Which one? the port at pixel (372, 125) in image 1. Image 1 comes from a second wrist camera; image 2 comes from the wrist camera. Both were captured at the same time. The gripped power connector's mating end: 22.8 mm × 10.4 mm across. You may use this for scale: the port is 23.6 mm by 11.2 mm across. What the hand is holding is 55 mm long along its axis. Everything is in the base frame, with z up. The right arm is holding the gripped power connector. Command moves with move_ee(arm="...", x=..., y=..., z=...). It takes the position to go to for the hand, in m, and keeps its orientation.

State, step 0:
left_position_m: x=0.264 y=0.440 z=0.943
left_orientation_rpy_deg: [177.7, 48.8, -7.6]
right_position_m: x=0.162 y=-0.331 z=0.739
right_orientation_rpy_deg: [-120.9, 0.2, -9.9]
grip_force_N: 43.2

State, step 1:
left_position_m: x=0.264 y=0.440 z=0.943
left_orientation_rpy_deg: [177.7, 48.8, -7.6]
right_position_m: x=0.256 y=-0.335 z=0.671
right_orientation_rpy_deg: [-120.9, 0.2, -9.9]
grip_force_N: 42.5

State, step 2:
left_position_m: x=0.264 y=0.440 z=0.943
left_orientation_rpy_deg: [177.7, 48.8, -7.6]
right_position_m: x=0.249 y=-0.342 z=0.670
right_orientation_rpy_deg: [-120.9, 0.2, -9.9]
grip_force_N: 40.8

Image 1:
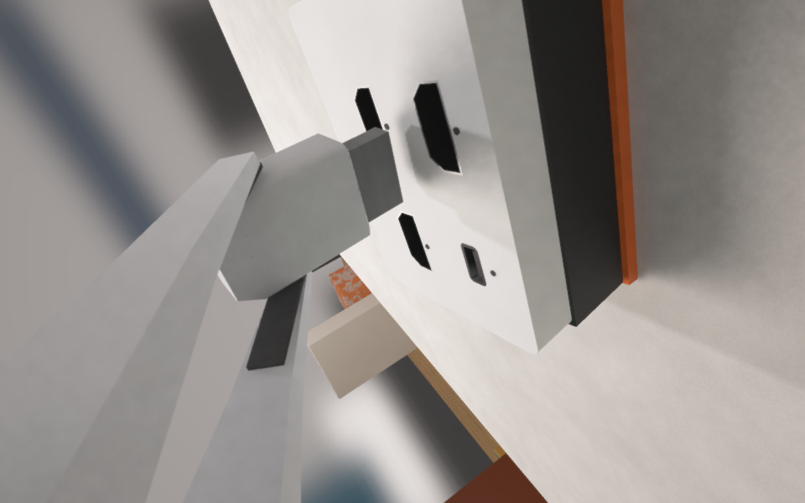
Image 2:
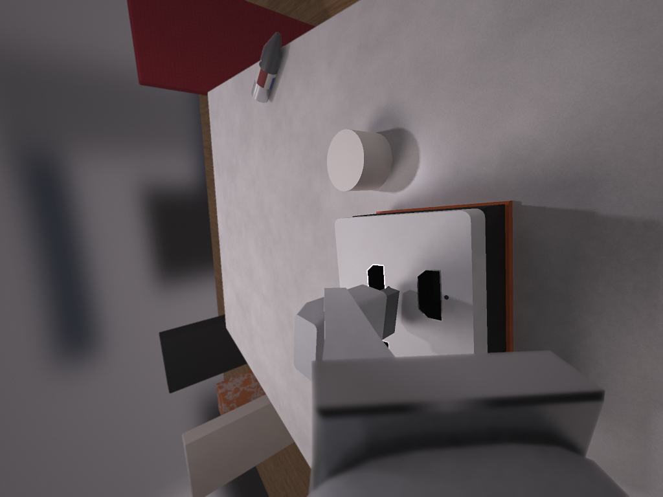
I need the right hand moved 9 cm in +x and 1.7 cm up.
move_ee(arm="right", x=0.339, y=-0.342, z=0.687)
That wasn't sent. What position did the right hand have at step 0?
x=0.162 y=-0.331 z=0.739
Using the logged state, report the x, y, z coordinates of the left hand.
x=0.264 y=0.440 z=0.943
